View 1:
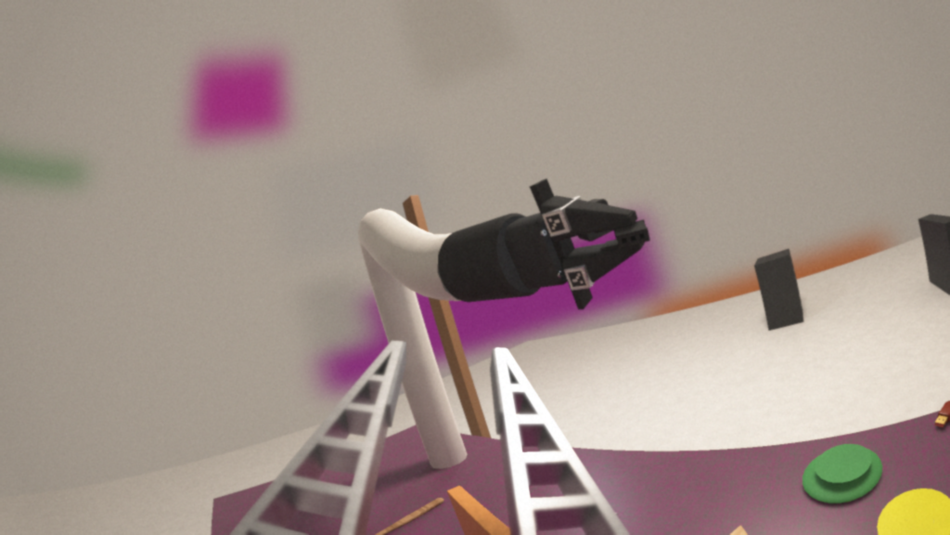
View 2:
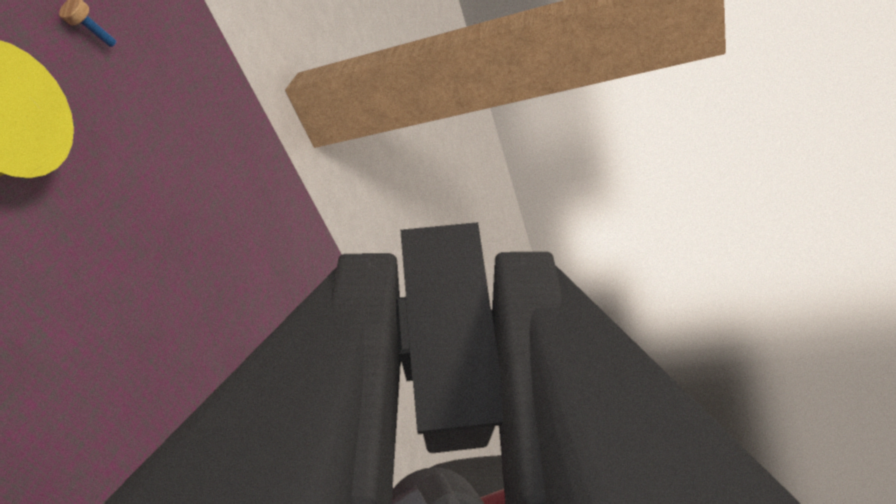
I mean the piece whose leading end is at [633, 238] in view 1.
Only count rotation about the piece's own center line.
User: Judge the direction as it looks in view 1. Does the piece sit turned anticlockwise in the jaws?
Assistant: no
